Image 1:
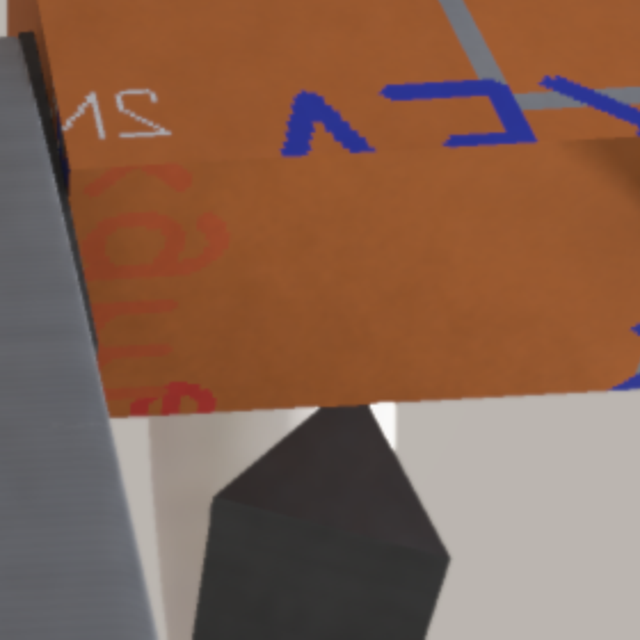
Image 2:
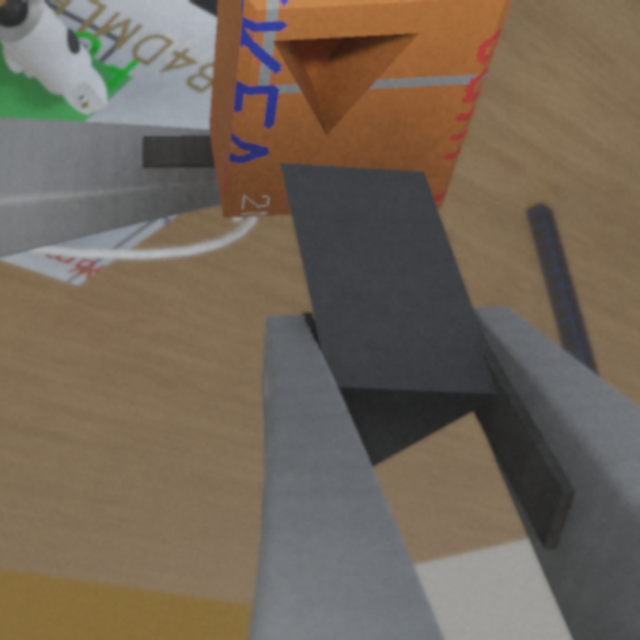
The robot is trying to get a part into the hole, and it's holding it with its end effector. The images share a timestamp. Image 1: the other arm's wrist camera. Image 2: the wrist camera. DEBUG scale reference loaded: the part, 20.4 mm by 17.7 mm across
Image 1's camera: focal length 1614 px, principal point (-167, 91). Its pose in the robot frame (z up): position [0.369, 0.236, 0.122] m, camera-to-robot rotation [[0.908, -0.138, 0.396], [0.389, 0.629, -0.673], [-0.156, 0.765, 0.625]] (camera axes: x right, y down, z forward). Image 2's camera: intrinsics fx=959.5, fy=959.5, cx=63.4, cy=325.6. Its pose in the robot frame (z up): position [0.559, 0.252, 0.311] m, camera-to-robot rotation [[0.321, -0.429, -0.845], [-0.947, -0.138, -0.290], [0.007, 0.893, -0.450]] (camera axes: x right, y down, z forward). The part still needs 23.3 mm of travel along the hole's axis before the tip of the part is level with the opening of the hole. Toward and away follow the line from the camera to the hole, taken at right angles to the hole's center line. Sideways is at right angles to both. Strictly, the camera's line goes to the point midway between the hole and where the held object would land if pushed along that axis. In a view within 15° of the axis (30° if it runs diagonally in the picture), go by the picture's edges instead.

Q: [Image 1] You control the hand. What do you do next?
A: Roll the part 8.1° anticlockwise, as seen from its rear end. Shift the part 2.6 mm to the right and 5.1 mm further from the camera. Then guide it straight in.
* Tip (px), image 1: (338, 474)
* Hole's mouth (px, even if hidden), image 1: (421, 264)
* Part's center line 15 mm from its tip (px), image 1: (316, 569)
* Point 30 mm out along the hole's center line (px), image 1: (366, 484)
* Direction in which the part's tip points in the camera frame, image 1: [-0.06, -0.76, -0.64]
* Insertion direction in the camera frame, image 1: [-0.06, -0.76, -0.64]
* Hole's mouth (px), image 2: (338, 71)
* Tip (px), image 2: (339, 198)
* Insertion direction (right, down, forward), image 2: [0.00, -0.77, 0.63]
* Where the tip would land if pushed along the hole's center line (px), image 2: (311, 96)
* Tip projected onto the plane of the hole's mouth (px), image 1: (378, 299)
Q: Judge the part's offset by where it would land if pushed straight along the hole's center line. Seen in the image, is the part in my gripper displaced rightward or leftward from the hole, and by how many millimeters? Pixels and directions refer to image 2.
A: Leftward, 4.9 mm
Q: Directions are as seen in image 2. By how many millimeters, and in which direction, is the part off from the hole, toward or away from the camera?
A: 3.0 mm away from the camera
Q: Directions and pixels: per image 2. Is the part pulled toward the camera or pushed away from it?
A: pushed
